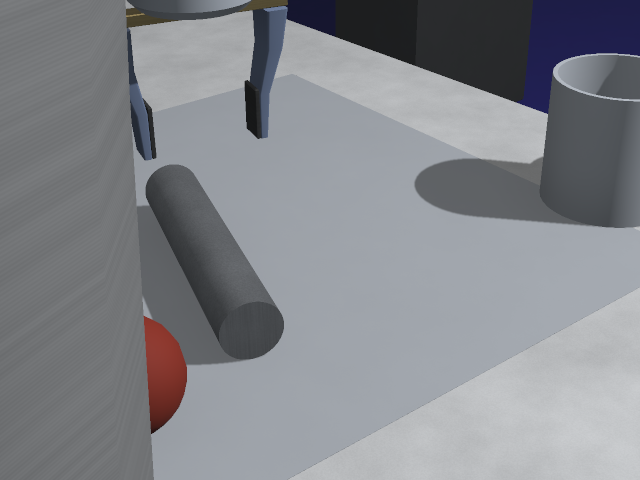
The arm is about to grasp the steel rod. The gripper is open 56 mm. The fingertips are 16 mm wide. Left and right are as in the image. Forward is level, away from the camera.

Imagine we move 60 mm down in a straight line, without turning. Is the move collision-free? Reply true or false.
true
